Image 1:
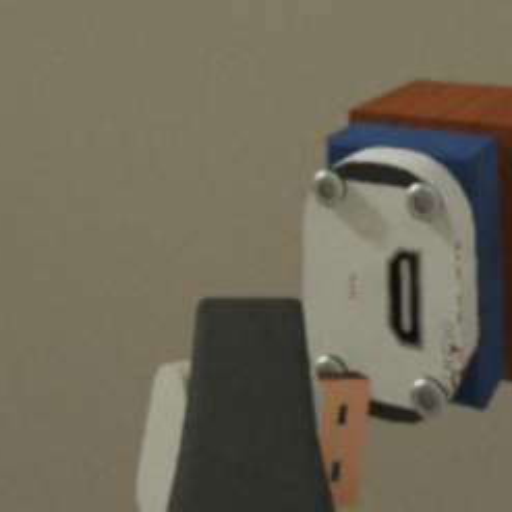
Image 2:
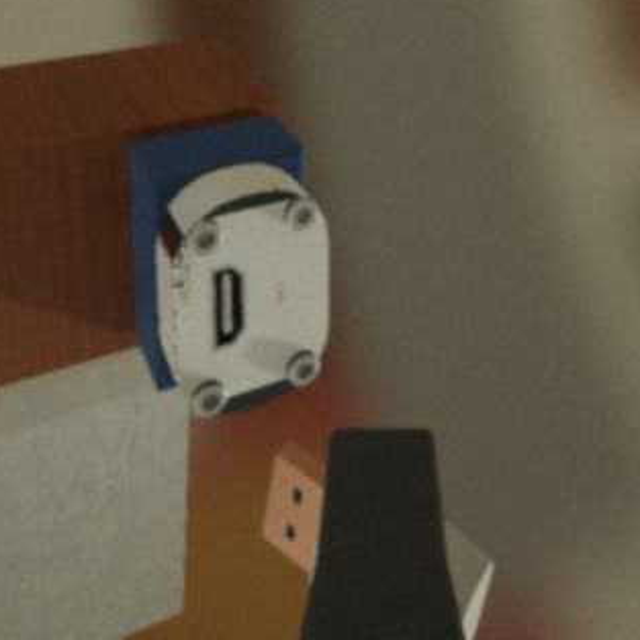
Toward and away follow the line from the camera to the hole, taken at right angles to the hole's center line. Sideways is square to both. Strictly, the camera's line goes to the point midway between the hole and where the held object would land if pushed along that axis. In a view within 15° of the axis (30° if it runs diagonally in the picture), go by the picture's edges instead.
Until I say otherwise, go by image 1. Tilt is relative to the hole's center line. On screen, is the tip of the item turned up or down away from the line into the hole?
down

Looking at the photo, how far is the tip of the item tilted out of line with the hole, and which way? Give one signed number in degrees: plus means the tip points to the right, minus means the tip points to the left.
30.9°

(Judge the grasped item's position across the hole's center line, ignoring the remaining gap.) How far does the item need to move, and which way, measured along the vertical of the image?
1.9 mm toward the top

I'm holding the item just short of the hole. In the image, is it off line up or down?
down

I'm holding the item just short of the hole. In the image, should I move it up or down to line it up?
up

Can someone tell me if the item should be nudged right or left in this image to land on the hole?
It should be nudged left.

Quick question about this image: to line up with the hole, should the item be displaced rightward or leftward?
It should be displaced leftward.

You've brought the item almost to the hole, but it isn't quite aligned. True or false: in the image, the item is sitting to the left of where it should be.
False
